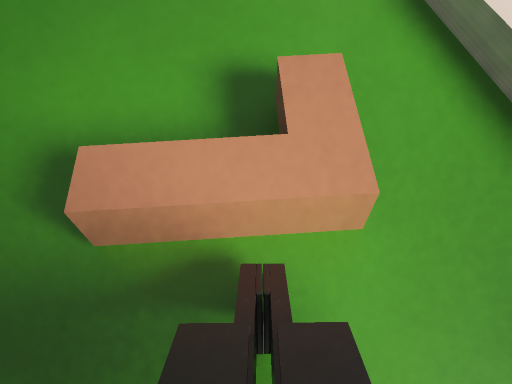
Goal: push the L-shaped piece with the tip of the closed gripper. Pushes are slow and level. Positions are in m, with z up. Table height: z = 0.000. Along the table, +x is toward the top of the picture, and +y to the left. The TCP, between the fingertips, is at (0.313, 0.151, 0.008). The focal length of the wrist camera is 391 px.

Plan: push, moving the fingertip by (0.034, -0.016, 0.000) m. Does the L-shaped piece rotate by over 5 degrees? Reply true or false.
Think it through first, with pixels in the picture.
The push goes from (262, 290) to (309, 190).
In the picture, it goes mostly up.
The center of mass is at (253, 165). Projected to the push's height, it's at (253, 171).
The push's line passes right of the center of mass.
Pushing up, right of the center of mass, turns it counterclockwise.
Answer: true

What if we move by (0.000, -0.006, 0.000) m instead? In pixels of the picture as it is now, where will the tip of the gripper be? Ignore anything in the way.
(282, 290)
